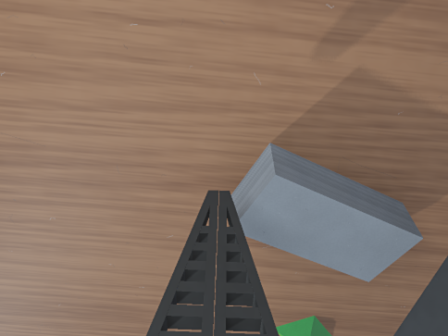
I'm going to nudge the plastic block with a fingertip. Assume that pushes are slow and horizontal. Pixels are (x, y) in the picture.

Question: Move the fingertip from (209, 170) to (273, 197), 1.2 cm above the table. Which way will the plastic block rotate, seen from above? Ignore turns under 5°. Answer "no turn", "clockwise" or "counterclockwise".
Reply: no turn
